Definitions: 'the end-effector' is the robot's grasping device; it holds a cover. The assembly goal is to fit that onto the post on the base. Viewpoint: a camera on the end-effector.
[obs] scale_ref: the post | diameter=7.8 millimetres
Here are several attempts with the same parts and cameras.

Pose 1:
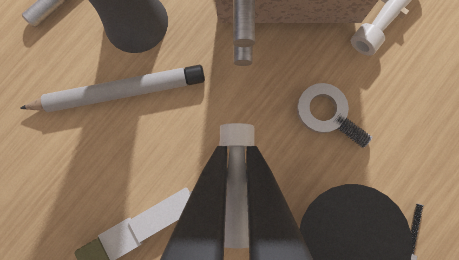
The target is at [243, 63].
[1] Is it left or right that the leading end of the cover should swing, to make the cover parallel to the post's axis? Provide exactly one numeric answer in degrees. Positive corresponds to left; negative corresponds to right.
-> 0
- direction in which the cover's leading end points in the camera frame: [0.01, -0.99, 0.15]
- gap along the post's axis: 25 mm

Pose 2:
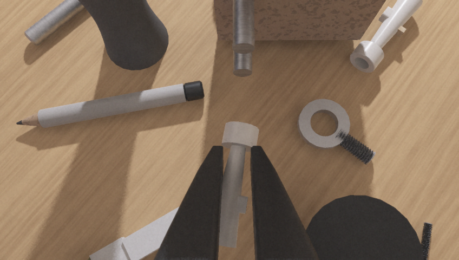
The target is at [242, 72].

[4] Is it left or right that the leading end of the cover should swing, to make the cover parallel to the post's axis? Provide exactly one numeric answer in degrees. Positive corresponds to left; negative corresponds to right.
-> 10
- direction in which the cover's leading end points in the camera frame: [0.18, -0.95, 0.25]
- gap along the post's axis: 20 mm

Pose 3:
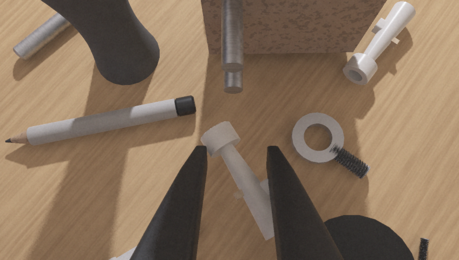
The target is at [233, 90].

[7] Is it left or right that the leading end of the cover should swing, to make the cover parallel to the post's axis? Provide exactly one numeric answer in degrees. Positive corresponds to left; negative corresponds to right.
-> -31
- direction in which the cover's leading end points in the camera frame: [-0.53, -0.82, 0.24]
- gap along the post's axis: 14 mm

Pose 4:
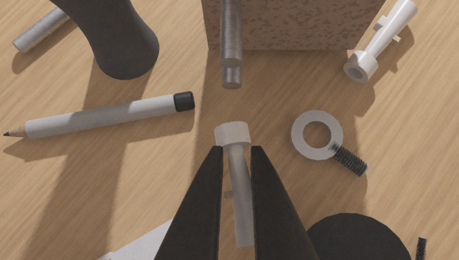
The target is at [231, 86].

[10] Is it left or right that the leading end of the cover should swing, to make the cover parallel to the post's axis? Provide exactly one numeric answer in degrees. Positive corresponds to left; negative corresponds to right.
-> -10
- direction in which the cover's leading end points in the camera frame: [-0.17, -0.94, 0.30]
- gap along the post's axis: 14 mm

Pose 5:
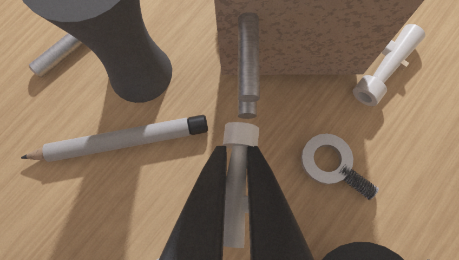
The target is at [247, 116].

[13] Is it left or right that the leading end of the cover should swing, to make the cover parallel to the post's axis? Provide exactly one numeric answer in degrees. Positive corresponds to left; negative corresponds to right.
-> 6
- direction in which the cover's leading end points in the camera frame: [0.12, -0.97, 0.23]
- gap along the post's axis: 3 mm

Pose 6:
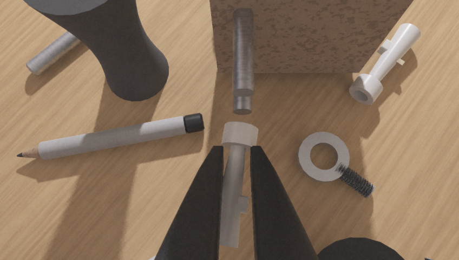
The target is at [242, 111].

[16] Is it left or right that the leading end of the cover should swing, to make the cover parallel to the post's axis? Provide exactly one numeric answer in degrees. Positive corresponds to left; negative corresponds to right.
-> 9
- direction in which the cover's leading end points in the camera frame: [0.16, -0.95, 0.27]
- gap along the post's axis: 5 mm

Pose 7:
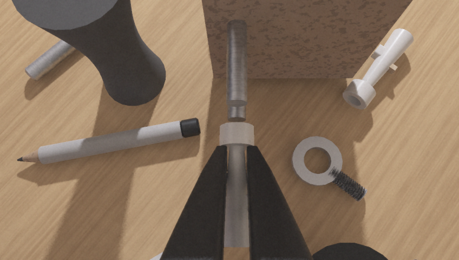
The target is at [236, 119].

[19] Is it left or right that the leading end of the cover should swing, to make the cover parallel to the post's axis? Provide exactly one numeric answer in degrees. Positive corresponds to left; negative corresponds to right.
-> 0
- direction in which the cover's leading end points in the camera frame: [0.01, -0.97, 0.26]
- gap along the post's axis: 3 mm

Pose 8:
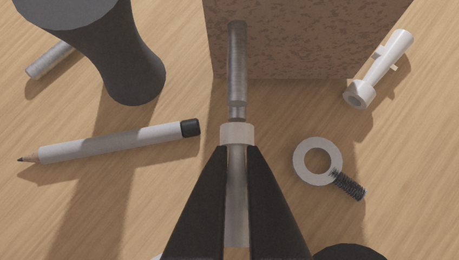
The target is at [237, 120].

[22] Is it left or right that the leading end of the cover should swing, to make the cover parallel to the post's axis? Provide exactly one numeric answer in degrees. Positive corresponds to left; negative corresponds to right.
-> 0
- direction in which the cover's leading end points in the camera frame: [0.01, -0.97, 0.26]
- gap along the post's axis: 3 mm
